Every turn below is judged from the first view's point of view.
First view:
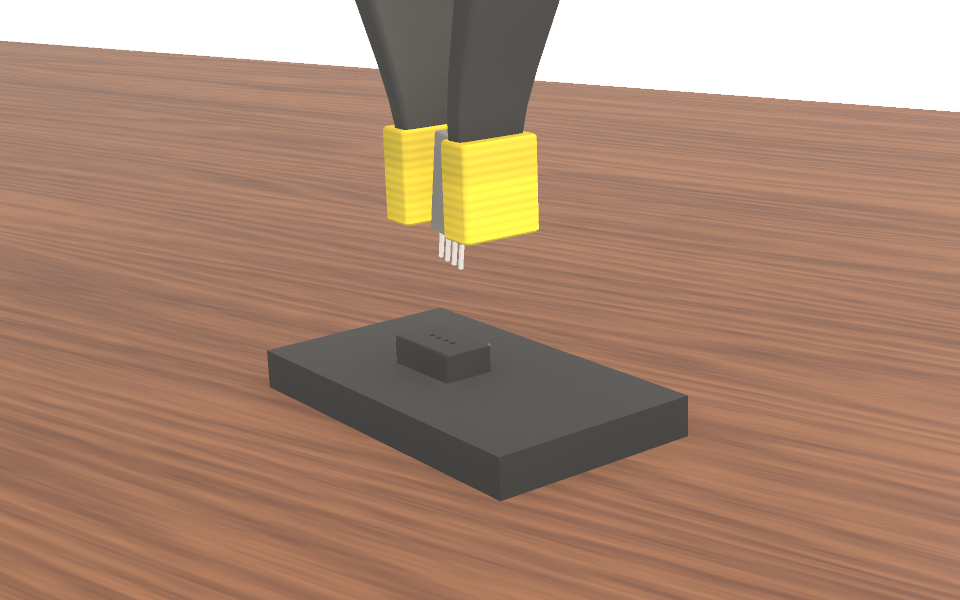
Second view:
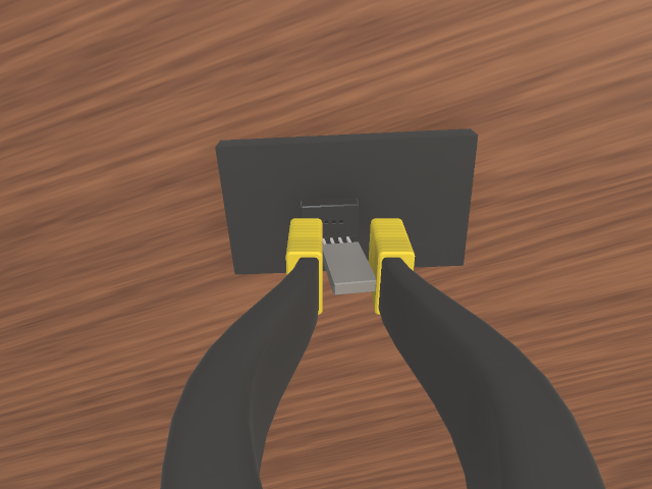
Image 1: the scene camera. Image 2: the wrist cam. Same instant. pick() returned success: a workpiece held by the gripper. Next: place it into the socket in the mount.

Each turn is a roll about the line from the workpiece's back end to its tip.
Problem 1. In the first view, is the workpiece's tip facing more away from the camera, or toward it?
away
